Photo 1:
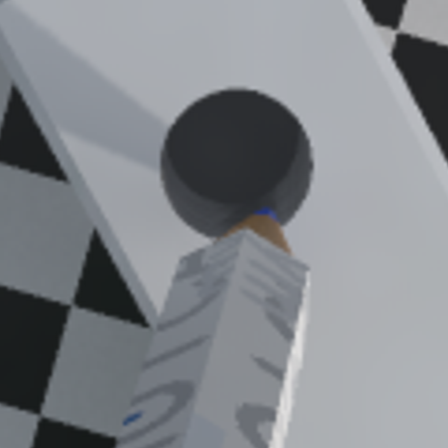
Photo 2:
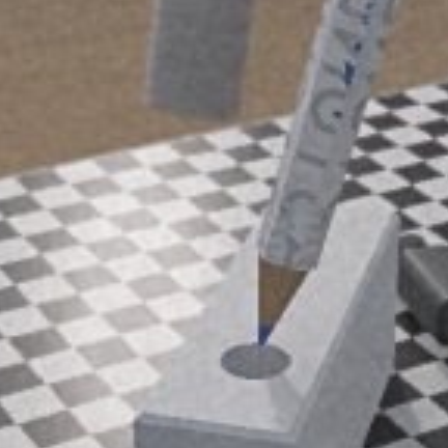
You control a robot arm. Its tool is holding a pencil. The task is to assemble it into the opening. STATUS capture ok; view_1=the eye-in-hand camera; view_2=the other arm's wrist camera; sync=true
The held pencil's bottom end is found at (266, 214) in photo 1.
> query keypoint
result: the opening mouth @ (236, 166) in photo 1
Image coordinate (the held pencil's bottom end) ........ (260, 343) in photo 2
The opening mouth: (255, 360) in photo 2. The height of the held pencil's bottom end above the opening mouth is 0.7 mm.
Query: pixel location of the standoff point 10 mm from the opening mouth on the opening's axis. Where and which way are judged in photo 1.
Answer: (238, 179)
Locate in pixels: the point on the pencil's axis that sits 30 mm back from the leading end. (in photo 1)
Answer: (216, 394)
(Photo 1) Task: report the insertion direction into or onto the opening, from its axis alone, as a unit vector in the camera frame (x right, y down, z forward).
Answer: [0.04, -0.20, 0.98]
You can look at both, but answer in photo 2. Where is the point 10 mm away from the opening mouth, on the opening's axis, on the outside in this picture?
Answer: (254, 304)
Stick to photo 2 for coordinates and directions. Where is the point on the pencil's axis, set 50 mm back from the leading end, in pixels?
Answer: (351, 35)
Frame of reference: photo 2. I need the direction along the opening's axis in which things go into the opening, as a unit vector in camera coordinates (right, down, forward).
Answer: [-0.02, 0.80, 0.60]
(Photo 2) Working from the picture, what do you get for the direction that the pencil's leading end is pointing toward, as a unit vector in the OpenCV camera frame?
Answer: [-0.29, 0.83, 0.47]
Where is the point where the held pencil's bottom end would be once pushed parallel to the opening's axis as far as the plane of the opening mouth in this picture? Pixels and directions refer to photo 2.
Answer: (260, 347)
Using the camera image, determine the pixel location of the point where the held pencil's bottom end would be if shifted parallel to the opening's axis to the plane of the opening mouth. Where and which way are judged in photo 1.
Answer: (265, 213)
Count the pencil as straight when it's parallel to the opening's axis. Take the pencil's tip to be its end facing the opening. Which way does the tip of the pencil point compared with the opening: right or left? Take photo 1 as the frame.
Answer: Right
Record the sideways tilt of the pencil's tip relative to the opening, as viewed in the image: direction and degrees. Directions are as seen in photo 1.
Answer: Right, 7°
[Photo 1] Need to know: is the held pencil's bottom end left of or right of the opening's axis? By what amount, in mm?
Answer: right, 2.2 mm
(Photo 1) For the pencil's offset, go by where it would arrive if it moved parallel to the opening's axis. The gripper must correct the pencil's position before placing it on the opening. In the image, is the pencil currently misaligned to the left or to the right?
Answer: To the right
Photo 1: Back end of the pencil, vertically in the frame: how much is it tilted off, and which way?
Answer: 16°, down
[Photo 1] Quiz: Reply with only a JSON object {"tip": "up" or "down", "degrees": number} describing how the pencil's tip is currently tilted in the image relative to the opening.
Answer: {"tip": "up", "degrees": 16}
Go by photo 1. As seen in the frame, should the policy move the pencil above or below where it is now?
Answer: Above
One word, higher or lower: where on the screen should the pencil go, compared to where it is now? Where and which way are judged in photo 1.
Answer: higher
